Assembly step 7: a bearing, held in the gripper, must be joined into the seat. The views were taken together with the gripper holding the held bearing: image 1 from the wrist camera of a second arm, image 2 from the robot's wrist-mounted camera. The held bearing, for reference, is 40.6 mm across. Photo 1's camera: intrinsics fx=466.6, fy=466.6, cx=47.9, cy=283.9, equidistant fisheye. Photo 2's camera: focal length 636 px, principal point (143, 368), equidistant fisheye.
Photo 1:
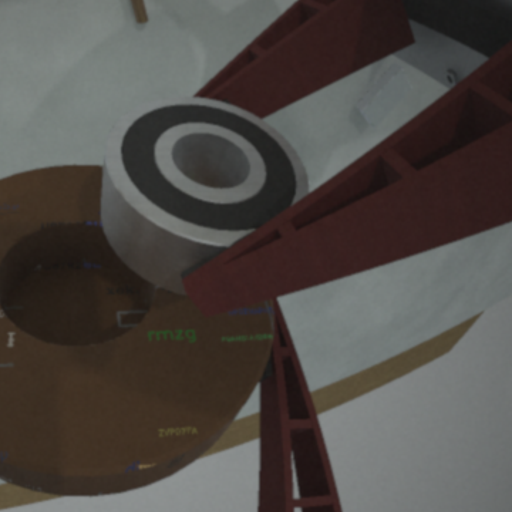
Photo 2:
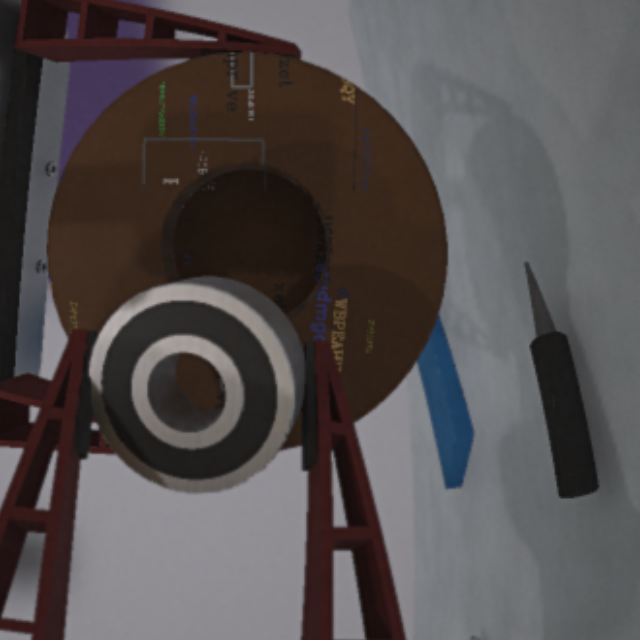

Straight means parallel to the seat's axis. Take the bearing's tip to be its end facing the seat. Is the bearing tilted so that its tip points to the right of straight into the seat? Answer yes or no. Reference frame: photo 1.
no
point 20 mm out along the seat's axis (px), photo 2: (238, 251)
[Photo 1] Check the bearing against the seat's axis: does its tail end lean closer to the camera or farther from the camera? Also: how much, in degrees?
closer, 8.2 degrees
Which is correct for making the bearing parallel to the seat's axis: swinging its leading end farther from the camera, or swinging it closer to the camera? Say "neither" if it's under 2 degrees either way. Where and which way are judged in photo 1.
closer
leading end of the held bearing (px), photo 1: (194, 215)
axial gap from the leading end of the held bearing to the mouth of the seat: 23.6 mm
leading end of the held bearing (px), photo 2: (210, 373)
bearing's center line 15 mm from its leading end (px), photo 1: (209, 165)
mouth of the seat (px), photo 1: (75, 276)
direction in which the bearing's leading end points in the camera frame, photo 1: [0.04, 0.52, 0.85]
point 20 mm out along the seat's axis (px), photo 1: (75, 217)
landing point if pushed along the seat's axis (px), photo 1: (177, 286)
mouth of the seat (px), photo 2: (244, 248)
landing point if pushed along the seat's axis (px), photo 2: (222, 351)
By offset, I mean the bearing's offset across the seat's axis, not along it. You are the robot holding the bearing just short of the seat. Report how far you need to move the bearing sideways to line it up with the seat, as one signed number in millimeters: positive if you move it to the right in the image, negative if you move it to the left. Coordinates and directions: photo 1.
-25.8 mm
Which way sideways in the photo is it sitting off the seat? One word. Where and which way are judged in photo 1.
right
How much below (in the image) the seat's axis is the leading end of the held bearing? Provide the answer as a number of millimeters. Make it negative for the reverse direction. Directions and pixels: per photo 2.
25.3
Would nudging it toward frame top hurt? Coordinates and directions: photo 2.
No
